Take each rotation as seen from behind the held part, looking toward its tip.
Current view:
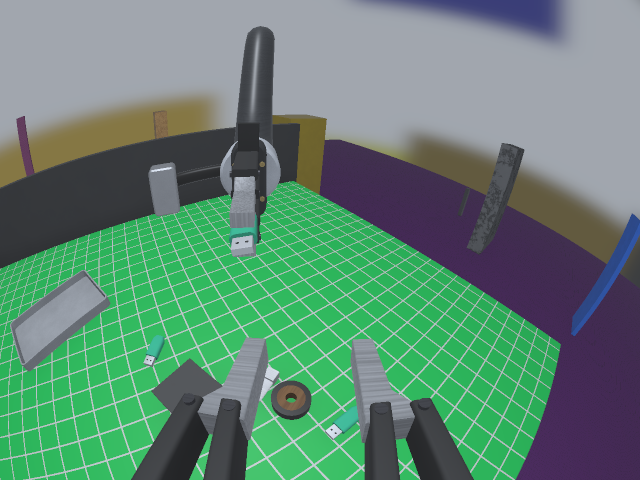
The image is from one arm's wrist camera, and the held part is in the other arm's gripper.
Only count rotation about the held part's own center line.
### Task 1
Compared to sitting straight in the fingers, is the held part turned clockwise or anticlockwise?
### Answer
Clockwise
